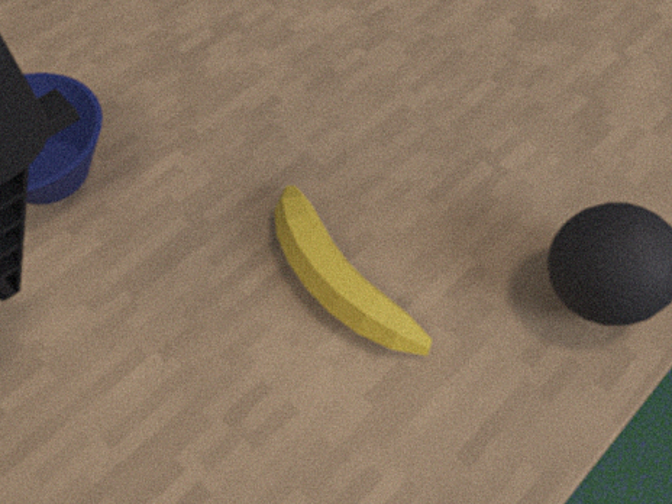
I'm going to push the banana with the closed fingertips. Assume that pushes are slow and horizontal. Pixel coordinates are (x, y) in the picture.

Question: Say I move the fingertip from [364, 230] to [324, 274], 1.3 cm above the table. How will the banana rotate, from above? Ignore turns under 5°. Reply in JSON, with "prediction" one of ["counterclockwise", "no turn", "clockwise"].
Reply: {"prediction": "counterclockwise"}
